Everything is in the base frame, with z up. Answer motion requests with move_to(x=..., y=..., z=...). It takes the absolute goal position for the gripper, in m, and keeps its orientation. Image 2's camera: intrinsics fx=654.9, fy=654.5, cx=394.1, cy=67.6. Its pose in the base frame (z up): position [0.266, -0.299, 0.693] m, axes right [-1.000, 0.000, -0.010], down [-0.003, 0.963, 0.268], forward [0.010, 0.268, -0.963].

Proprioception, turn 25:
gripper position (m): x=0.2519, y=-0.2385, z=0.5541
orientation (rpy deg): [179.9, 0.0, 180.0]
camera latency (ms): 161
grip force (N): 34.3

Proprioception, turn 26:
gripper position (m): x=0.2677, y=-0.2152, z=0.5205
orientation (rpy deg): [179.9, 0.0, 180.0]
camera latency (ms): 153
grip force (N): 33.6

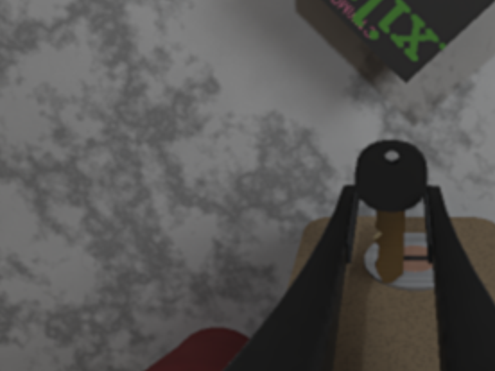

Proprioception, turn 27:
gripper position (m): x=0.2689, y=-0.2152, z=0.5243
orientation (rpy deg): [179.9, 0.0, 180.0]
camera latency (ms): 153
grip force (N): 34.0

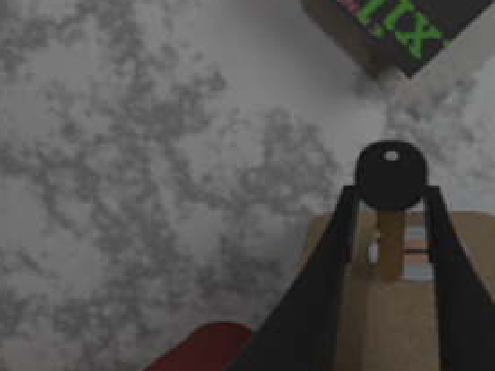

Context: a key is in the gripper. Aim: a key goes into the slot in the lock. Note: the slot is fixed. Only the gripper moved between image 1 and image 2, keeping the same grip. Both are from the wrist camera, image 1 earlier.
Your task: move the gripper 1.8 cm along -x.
move_to(x=0.2509, y=-0.2152, z=0.5243)

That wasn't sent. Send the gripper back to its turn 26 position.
move_to(x=0.2677, y=-0.2152, z=0.5205)

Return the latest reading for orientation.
[179.9, 0.0, 180.0]
